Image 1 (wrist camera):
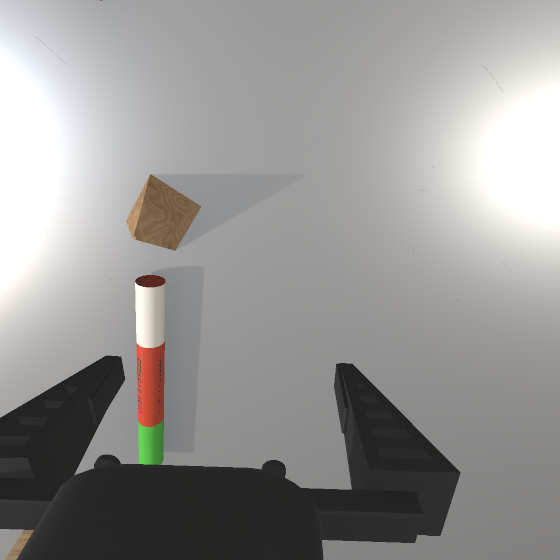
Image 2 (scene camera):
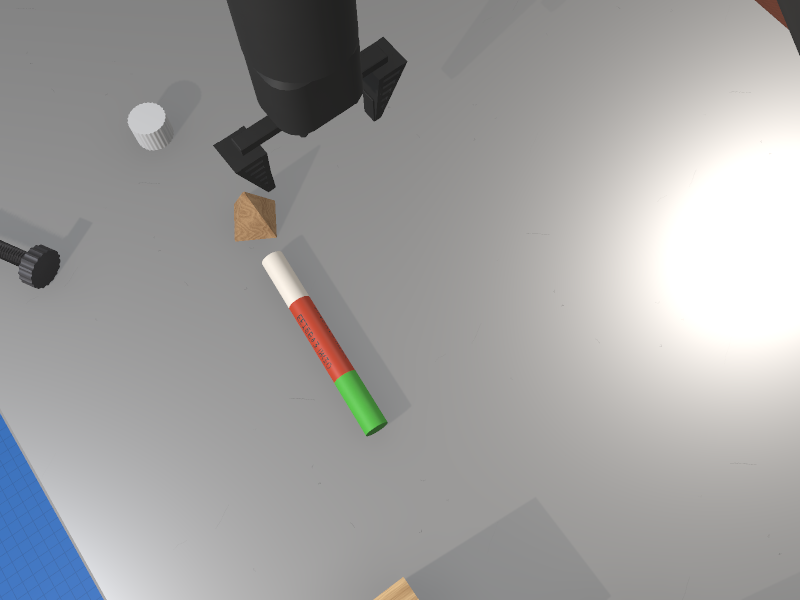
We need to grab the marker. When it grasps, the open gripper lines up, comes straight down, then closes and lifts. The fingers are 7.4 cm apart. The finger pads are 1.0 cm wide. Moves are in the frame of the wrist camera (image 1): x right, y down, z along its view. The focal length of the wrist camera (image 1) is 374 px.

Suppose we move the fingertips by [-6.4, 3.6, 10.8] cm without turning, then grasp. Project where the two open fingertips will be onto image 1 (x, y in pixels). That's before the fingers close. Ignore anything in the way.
[94, 384] and [209, 388]

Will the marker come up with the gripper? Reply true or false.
true

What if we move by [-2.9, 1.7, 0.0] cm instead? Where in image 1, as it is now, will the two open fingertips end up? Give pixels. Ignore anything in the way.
[39, 417] and [250, 424]

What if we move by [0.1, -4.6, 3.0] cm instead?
[155, 245] and [327, 250]

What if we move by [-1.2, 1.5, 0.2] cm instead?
[93, 408] and [301, 415]

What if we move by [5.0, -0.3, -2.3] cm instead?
[262, 374] and [520, 383]
